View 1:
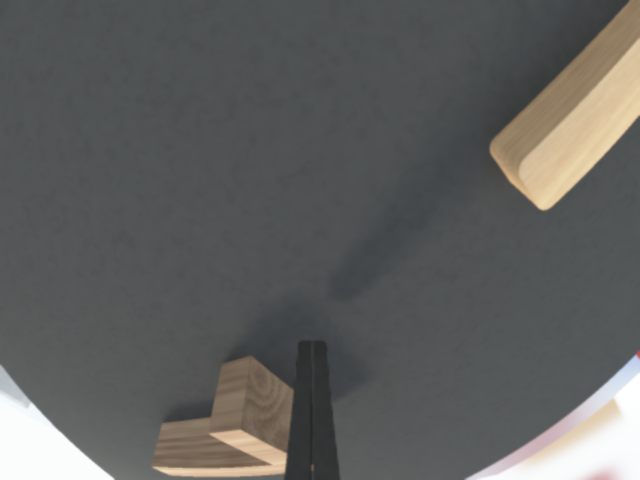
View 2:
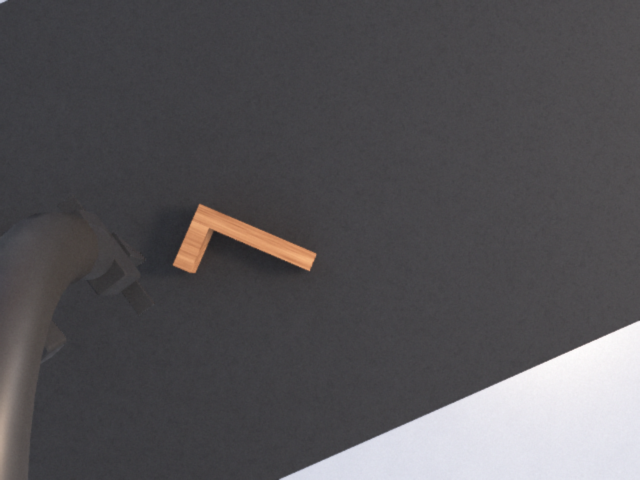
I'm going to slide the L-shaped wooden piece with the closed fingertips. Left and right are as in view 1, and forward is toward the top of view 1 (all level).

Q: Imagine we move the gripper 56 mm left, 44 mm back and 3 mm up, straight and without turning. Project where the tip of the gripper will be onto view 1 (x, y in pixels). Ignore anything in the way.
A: [191, 402]

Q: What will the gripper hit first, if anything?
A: The L-shaped wooden piece

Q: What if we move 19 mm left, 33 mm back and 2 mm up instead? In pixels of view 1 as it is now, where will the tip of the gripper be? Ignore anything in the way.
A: [267, 395]
